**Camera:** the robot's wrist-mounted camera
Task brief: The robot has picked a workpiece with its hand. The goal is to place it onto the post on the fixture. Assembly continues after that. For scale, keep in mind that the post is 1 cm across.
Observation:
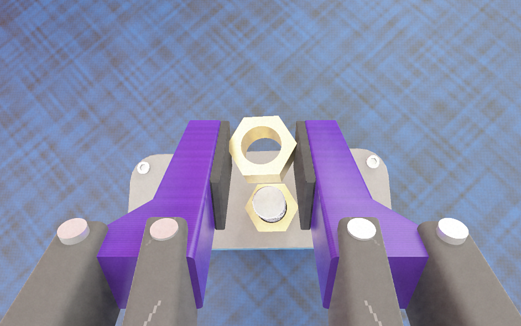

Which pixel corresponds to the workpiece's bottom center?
(264, 155)

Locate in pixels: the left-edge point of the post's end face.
(252, 202)

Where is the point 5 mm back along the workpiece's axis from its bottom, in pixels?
(262, 149)

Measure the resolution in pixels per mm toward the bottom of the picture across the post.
3.4

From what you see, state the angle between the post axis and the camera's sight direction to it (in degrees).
6

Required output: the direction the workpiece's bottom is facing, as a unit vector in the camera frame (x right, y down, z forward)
[0.11, 0.31, 0.95]

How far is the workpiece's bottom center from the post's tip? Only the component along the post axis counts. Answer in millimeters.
Unclear when looking along the axis: about 4 to 15 mm. A look from the side would help.

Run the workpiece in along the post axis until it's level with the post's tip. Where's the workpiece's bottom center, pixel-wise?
(265, 160)

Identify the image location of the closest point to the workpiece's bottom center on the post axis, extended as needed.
(267, 199)

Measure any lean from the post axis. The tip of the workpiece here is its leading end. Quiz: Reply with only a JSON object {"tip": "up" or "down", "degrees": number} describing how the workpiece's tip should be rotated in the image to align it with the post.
{"tip": "up", "degrees": 6}

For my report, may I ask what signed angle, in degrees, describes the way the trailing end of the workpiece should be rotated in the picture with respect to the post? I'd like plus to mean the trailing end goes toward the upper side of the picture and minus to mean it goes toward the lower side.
-6°

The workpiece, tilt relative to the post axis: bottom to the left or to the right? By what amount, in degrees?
3° right

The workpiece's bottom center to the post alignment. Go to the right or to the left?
Right

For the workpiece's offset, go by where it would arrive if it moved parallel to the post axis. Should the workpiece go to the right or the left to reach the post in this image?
The right

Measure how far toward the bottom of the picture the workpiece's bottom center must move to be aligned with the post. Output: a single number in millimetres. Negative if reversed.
12.5
